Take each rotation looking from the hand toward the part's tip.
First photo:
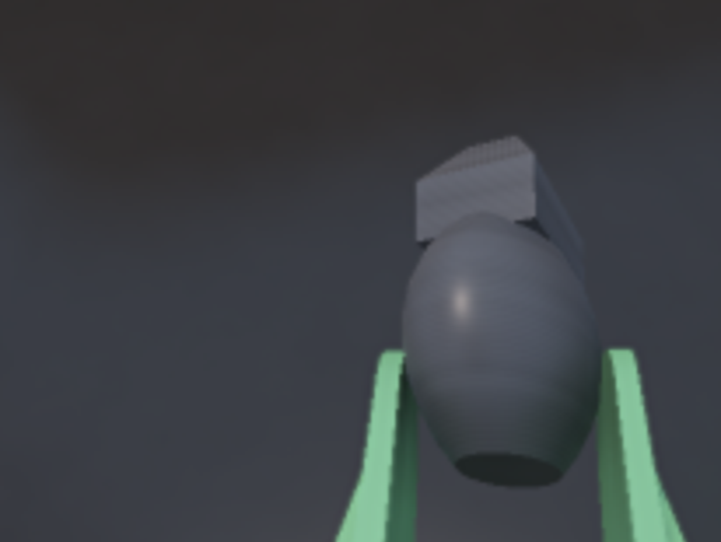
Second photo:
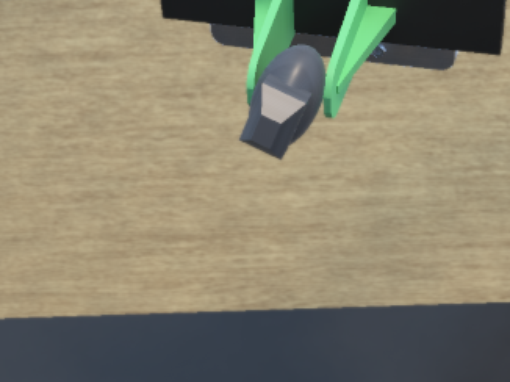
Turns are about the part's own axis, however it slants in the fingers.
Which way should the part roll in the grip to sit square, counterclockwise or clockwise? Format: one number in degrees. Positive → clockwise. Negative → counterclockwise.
20
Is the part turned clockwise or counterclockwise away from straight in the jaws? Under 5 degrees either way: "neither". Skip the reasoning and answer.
Counterclockwise
